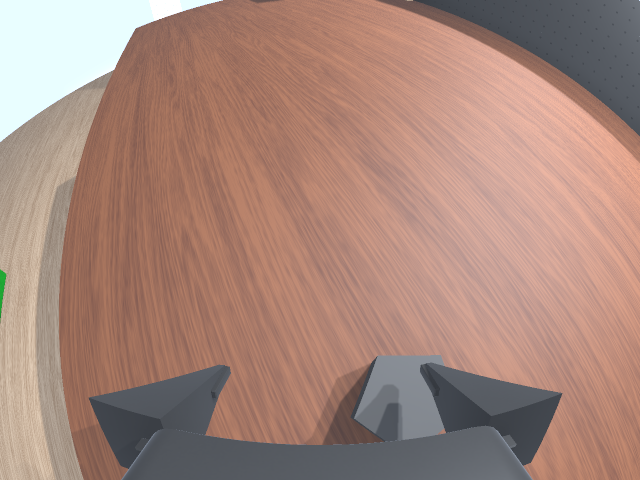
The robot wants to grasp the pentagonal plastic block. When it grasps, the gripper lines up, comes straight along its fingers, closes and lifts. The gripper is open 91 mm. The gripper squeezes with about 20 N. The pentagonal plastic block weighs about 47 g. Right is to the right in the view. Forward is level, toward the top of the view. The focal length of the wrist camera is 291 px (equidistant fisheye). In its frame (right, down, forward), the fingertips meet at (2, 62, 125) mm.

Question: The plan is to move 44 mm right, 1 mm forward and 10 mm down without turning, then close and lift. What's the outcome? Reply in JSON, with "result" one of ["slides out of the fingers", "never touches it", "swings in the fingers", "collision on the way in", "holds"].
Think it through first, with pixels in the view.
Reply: Open fingertips: (321, 374) and (486, 359)
Their height above the table: 29 mm
Way in: clear.
Between the pads: nothing. They close 5 mm short of it.
Answer: {"result": "never touches it"}
